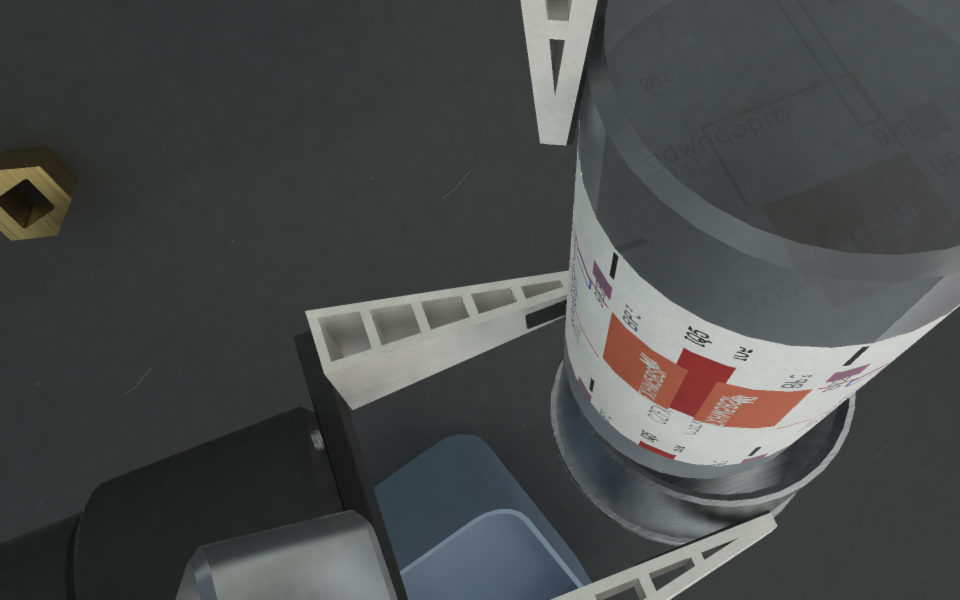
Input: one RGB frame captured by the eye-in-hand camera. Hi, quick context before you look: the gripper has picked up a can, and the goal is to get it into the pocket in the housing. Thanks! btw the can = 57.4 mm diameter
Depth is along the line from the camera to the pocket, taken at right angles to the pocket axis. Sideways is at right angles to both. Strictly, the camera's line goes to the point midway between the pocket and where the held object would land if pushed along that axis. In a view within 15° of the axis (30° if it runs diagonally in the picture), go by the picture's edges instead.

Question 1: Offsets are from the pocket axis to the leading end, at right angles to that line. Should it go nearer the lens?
No
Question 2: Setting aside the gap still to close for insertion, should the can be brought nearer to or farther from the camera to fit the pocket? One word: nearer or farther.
farther
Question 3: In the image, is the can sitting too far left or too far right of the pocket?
Left
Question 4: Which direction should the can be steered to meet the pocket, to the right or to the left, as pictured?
It should be steered to the right.
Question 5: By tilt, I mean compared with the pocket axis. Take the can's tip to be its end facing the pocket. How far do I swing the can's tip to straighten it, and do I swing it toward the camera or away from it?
6°, toward the camera
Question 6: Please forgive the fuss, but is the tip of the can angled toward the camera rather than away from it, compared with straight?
No
